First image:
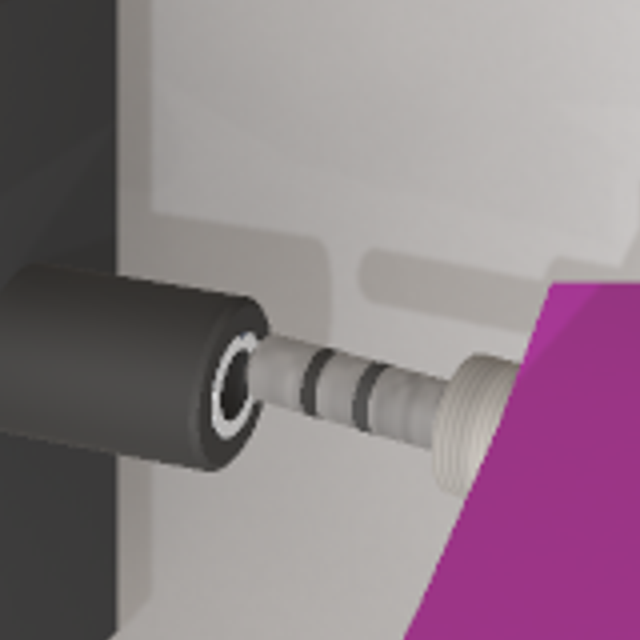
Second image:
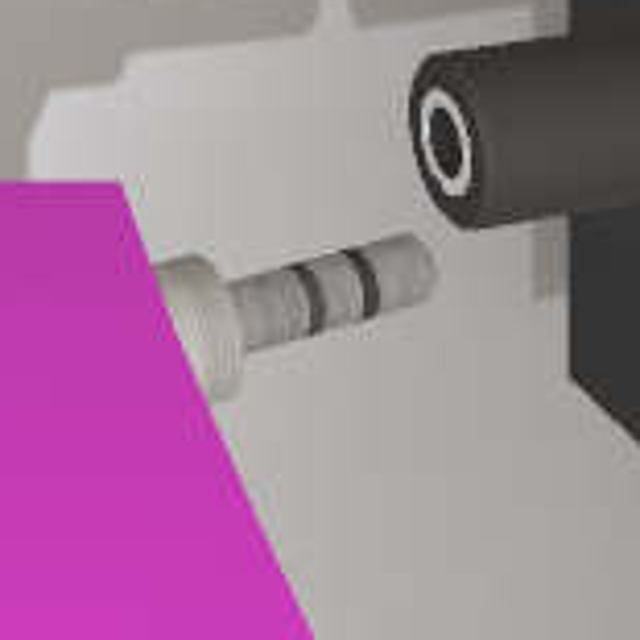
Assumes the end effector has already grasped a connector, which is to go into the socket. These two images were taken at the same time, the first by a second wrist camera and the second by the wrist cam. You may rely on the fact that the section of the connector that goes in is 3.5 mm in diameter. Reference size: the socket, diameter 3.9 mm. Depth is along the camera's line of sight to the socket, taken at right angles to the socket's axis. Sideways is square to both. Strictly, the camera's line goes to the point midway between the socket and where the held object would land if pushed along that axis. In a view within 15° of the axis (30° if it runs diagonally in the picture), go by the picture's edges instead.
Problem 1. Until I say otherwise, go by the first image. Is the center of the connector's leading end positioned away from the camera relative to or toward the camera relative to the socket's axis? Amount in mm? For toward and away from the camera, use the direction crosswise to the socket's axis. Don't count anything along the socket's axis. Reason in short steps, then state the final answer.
The first image: tip at (259, 364), socket at (236, 384)
The second image: tip at (421, 265), socket at (445, 142)
Let g be the gap along the axis, d the offset away from the first image's camera, and s the offset downward in the first image
s ≈ -1.2 mm
In the first image it looks 1.0 mm out along the axis: 0.9 g + 0.44 d = 1.0
In the second image it looks 5.9 mm across the axis (down is positive): -0.84 d - 0.54 s = 5.9
Solving: g = 4.2 mm, d = -6.3 mm
=> toward, 6.3 mm

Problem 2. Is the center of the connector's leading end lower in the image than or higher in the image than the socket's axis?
higher

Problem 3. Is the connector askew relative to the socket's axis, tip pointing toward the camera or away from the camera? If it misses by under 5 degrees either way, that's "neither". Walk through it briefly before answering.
If it were straight, the connector would be seen about 64° from end-on
It's seen about 57° from end-on
Its rear end leans 64 - 57 = 7° toward the camera, so its tip points away from the camera
=> away

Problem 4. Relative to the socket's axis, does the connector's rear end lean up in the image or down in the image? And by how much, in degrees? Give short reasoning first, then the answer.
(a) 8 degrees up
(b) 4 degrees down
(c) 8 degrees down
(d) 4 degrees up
Tip at (259, 364)
10 mm back along its center line: (405, 405)
If it were straight, that would be at (418, 393)
The difference has a component of 14.7 px down in the image
At about 20.43 px/mm, that's 14.7 / 20.43 = 0.7 mm
Its rear end leans asin(0.7 / 10) = 4° that way, so its tip points up in the image
=> b
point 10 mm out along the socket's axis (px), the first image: (388, 412)
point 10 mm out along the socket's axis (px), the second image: (288, 167)
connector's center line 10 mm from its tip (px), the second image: (271, 308)
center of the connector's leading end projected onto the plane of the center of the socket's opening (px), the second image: (489, 253)
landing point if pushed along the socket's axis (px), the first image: (194, 353)

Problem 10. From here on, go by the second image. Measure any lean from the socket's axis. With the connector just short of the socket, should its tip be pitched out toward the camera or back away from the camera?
Out toward the camera

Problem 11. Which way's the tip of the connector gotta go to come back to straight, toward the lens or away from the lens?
Toward

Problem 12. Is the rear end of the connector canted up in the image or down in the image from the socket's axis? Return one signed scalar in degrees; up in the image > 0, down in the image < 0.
-4

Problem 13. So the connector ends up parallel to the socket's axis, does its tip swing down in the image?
yes
